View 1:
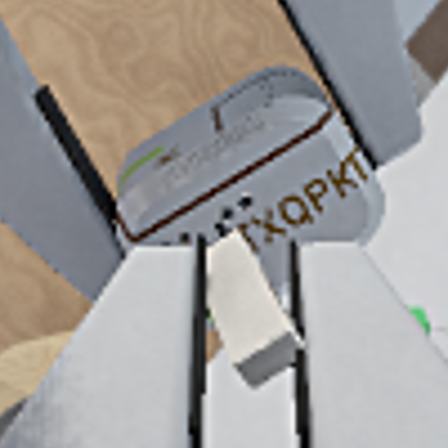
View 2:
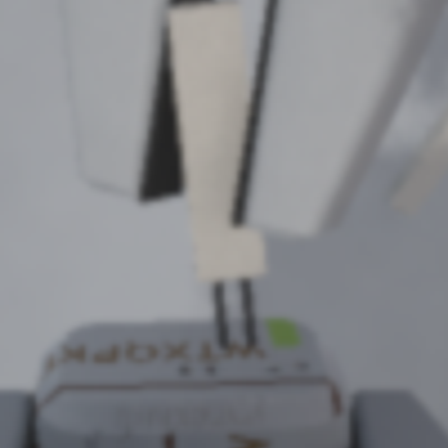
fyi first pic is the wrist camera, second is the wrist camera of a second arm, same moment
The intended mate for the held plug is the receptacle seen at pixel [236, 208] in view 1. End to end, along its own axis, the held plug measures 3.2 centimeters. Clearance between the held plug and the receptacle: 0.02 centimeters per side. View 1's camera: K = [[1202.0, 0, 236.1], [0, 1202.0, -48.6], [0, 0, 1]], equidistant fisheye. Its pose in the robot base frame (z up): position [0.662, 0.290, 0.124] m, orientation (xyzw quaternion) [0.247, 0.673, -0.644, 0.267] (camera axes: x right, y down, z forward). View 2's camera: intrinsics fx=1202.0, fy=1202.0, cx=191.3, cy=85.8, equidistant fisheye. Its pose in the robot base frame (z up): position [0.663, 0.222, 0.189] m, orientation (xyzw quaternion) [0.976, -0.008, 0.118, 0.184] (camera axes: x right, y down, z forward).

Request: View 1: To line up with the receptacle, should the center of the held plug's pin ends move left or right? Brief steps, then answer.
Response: Leading end at [210, 231], receptacle at [236, 208]
Gap along the axis ≈ 2.3 mm
Pushed straight in, it lands at [209, 224]
Its miss has a component of 29.9 px left
Scale that way ≈ 8.89 px/mm
Offset = 29.9 / 8.89 = 3.4 mm
So: right
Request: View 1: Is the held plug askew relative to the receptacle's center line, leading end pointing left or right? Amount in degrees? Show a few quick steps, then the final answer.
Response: Leading end at [210, 231]
30 mm back along its center line: [267, 350]
If it were straight, that would be at [233, 359]
The difference has a component of 35.3 px right
At about 11.41 px/mm, that's 35.3 / 11.41 = 3.1 mm
Its tail end leans asin(3.1 / 30) = 6° that way, so its leading end points left
So: left, 6°
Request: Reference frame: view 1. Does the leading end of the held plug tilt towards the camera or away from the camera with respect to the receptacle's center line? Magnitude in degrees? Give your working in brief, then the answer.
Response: If it were straight, the held plug would be seen about 23° from end-on
It's seen about 23° from end-on
Its tail end leans 23 - 23 = 0°
So: 0°
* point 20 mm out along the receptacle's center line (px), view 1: [254, 281]
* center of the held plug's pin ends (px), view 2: [238, 346]
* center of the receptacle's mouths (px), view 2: [199, 369]
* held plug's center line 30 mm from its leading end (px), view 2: [204, 22]
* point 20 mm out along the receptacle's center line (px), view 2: [198, 162]
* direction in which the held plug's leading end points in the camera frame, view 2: [0.10, 0.98, 0.19]
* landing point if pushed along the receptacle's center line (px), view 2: [237, 368]
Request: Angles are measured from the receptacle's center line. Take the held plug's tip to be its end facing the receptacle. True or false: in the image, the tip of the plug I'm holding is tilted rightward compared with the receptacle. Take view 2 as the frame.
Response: True
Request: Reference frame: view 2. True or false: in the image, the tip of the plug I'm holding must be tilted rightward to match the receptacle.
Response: False
